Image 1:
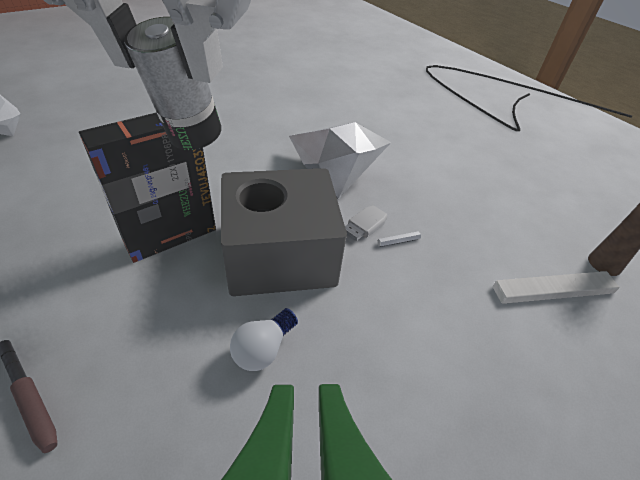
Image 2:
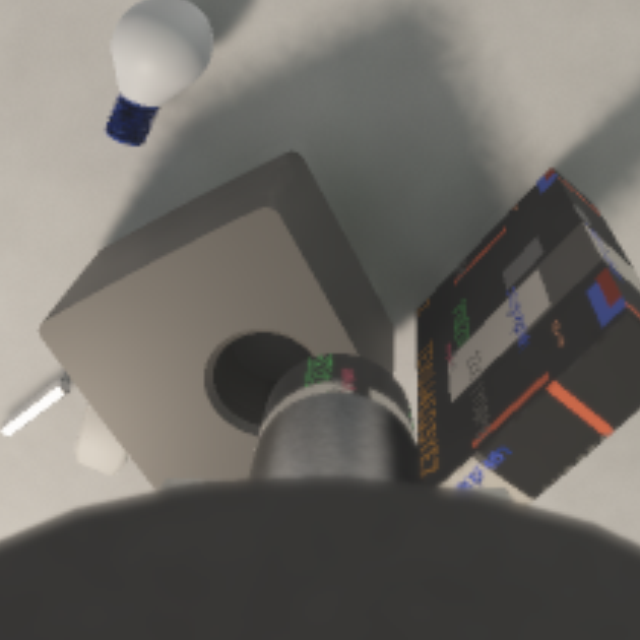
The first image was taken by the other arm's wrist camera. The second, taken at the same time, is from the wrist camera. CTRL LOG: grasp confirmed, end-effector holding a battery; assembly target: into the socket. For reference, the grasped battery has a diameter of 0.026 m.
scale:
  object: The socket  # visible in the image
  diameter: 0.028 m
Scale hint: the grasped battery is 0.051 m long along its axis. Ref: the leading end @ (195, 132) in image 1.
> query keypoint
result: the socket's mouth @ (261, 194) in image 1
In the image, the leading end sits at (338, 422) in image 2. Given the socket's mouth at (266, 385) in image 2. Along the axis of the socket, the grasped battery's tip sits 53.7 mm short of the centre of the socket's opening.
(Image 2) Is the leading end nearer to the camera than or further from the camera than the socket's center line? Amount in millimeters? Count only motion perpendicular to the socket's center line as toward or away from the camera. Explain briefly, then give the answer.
Image 2: leading end at (338, 422), socket at (266, 385)
Image 1: leading end at (195, 132), socket at (261, 194)
Let g be the gap along the axis, d the offset away from image 2's camera, and s the offset to the right in image 2
s ≈ 16.1 mm
In image 2 it looks 3.0 mm out along the axis: 0.55 g + 0.84 d - 0.06 s = 3.0
In image 1 it looks 31.5 mm out along the axis: 0.76 g + 0.52 d + 0.38 s = 31.5
Solving: g = 54.6 mm, d = -31.1 mm
=> nearer, 31.1 mm

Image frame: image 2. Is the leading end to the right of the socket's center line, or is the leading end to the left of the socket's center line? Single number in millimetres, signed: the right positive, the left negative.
16.1

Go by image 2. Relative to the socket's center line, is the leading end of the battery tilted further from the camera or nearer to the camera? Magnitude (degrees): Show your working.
If it were straight, the battery would be seen about 35° from end-on
It's seen about 23° from end-on
Its back end leans 35 - 23 = 12° nearer to the camera, so its leading end points further from the camera
=> further, 12°

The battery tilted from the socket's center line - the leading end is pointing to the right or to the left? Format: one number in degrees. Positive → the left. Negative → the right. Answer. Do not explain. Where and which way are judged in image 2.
1

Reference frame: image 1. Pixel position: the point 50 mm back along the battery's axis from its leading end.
(157, 32)

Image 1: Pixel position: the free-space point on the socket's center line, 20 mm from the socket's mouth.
(260, 168)

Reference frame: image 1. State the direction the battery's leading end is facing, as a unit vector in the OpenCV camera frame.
[0.05, 0.57, 0.82]

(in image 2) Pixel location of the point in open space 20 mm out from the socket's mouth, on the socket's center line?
(254, 431)

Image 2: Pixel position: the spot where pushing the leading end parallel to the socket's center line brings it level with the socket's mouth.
(354, 291)

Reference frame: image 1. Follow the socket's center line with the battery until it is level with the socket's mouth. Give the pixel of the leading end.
(209, 212)

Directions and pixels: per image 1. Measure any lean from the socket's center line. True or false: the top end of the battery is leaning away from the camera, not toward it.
False

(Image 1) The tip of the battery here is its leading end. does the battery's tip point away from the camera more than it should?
yes
